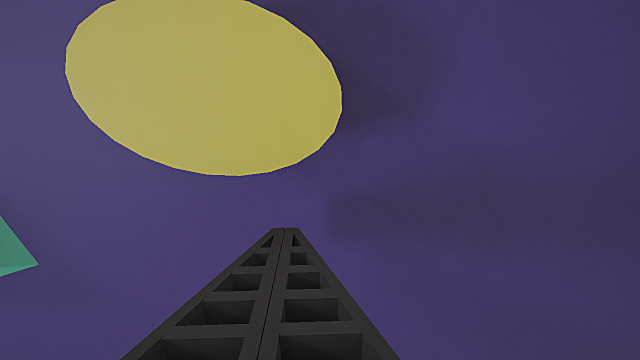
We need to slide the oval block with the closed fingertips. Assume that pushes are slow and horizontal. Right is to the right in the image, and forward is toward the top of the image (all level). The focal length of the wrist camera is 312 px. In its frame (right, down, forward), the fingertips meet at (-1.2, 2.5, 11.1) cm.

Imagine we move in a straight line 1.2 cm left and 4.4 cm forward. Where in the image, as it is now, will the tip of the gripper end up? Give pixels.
(240, 126)

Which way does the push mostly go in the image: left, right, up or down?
up

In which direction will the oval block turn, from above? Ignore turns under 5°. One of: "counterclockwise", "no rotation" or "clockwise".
no rotation
